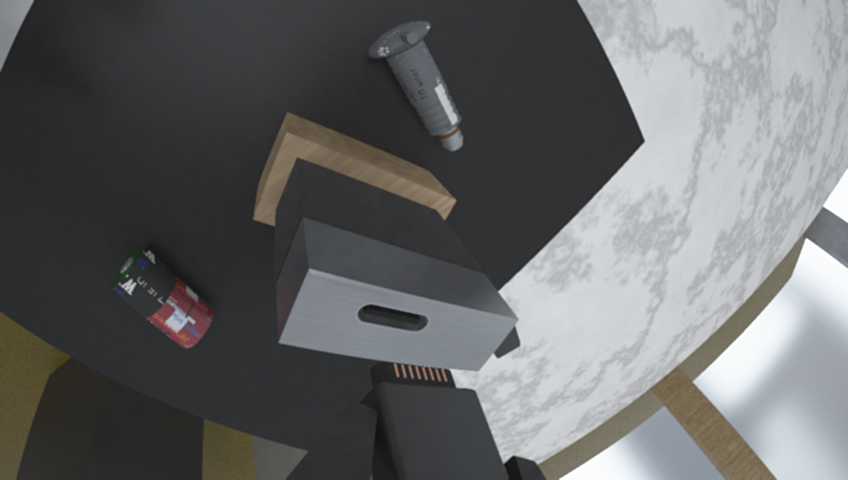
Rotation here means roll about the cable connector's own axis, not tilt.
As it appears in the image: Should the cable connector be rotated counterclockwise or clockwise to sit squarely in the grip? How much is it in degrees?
4° counterclockwise
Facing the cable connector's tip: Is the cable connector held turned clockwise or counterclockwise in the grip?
Counterclockwise
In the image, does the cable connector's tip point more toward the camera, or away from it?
Away
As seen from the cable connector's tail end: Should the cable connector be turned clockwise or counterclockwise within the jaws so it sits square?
Counterclockwise
